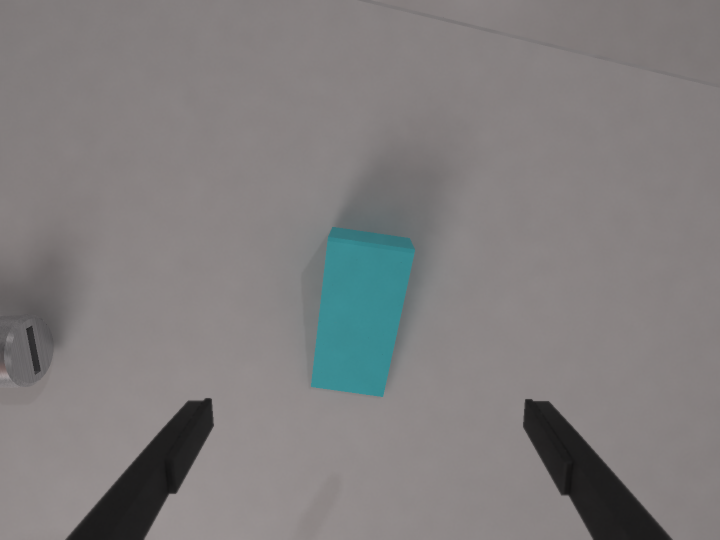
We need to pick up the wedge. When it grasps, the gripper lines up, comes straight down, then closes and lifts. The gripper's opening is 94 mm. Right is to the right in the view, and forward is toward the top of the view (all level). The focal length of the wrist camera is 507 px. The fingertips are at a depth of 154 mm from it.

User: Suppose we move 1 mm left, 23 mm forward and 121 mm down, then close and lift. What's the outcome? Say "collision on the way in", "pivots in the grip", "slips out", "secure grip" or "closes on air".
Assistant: secure grip

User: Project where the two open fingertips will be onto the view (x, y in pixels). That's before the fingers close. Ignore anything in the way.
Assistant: (276, 255) and (455, 254)

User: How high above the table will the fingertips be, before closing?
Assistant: 7 mm
